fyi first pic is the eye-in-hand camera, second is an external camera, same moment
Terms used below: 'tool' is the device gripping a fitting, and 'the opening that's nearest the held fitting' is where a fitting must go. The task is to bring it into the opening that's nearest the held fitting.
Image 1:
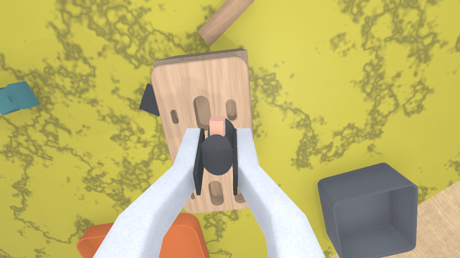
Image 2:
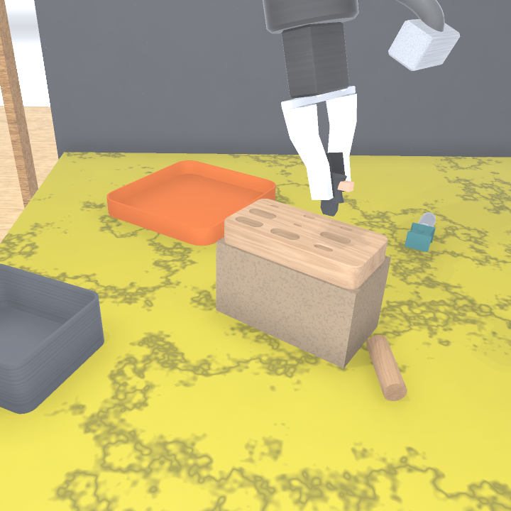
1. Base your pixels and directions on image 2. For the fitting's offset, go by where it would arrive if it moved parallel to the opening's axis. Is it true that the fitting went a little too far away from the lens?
Yes
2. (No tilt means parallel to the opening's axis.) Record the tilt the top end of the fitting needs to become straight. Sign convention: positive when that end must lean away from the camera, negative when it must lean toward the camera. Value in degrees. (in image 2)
-8°
